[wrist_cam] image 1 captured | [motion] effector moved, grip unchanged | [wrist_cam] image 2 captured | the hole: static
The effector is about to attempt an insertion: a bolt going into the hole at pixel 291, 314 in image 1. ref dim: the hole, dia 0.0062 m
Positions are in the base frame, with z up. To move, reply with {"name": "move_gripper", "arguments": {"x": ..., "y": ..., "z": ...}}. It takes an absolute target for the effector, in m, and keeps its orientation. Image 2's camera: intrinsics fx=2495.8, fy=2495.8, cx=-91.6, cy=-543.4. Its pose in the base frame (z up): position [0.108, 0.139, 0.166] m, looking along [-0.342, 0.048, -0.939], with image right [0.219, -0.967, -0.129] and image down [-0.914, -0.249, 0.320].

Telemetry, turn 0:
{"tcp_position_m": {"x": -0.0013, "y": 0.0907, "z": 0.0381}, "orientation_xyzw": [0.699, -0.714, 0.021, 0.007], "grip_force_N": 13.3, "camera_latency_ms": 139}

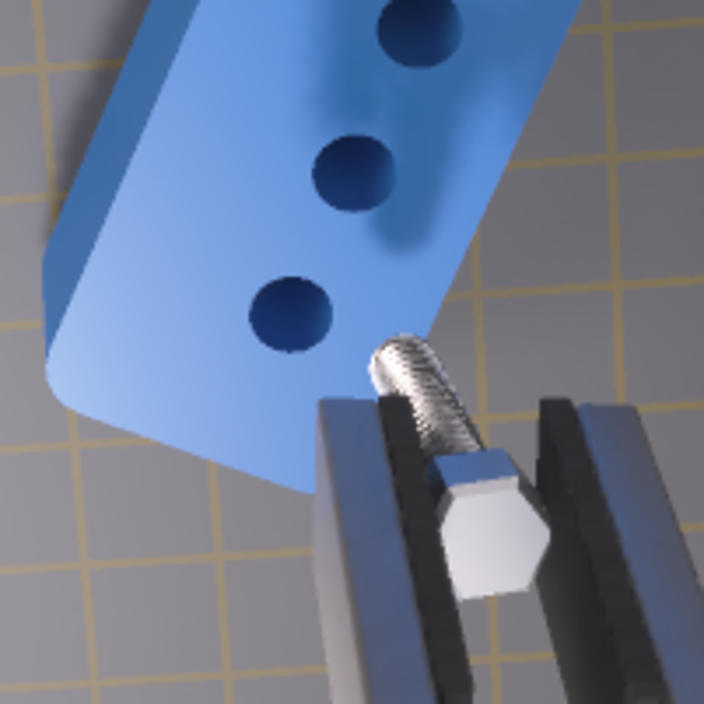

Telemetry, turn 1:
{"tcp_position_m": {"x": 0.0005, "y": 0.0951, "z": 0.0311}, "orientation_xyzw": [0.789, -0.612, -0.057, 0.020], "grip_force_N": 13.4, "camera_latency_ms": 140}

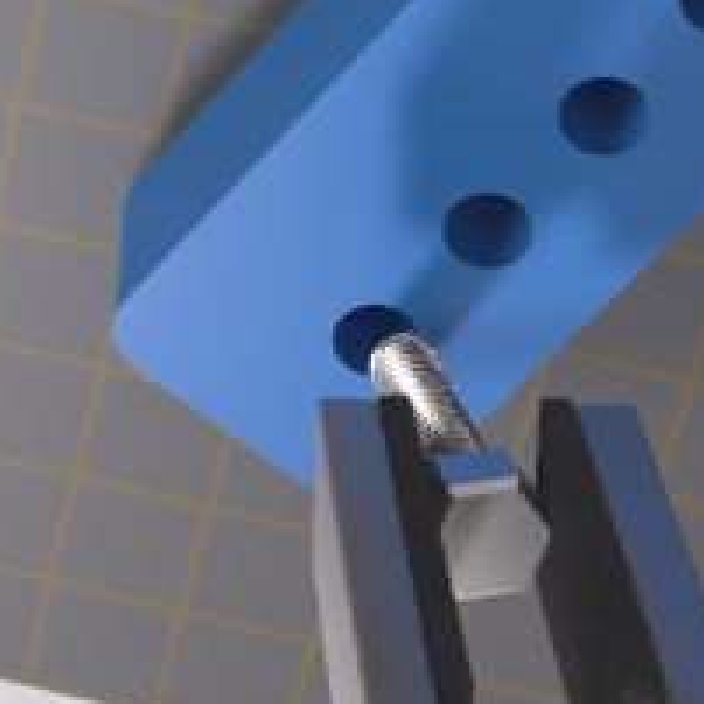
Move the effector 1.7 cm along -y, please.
{"name": "move_gripper", "arguments": {"x": 0.0005, "y": 0.0781, "z": 0.0311}}

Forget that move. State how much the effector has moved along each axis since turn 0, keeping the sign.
{"x": 0.0018, "y": 0.0044, "z": -0.0070}
